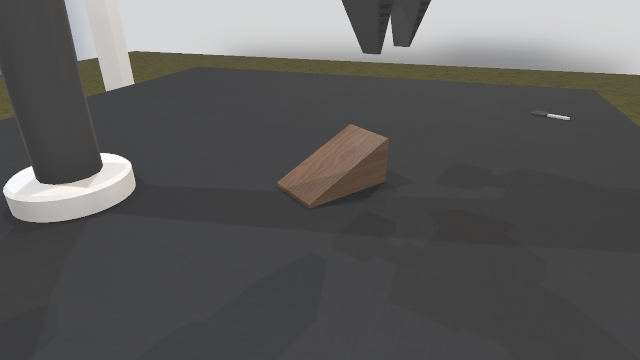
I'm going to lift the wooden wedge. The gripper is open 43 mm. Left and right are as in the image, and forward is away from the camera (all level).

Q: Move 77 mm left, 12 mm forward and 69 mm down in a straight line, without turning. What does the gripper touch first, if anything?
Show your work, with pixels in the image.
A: Path of the gripper's tip: (387, 49) to (284, 137)
Height above the table: 113 mm to 44 mm
Nothing is in the way.
Answer: Nothing
